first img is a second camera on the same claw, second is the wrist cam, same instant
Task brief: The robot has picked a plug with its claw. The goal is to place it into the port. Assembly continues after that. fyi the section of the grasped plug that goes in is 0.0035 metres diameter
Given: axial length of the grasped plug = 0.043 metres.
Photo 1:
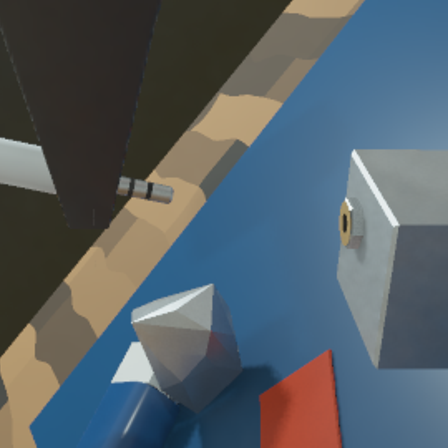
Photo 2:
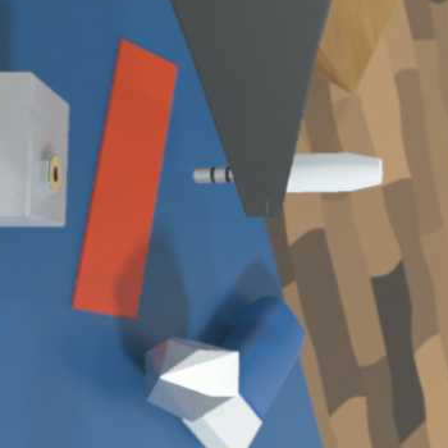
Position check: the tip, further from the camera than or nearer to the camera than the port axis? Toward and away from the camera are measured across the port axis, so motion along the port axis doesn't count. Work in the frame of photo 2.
Nearer

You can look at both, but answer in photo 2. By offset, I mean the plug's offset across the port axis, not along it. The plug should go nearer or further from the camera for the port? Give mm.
Further, 5.5 mm.

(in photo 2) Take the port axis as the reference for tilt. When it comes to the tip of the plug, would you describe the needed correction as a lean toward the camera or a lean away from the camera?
Toward

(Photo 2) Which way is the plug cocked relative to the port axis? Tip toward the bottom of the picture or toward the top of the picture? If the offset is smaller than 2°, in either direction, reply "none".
none

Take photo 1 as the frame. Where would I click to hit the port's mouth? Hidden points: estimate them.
(345, 223)

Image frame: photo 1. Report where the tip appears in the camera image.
(172, 195)

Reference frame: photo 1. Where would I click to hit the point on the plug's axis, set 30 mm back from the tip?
(18, 164)

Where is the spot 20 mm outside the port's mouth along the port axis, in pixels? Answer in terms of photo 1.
(241, 223)

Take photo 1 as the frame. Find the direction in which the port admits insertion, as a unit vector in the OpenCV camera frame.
[1.00, 0.00, 0.00]

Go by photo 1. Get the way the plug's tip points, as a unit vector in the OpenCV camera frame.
[0.98, 0.20, 0.09]

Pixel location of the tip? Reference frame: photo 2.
(194, 175)

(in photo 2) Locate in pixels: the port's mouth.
(55, 174)

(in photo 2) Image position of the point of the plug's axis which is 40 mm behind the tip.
(369, 171)

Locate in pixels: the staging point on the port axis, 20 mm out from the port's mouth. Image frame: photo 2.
(140, 174)

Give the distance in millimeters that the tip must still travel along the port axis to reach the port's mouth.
33.6 mm

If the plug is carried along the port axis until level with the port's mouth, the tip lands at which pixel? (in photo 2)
(48, 175)

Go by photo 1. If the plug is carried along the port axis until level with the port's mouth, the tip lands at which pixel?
(346, 196)

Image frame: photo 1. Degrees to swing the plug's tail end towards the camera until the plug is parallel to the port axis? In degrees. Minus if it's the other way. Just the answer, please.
-5
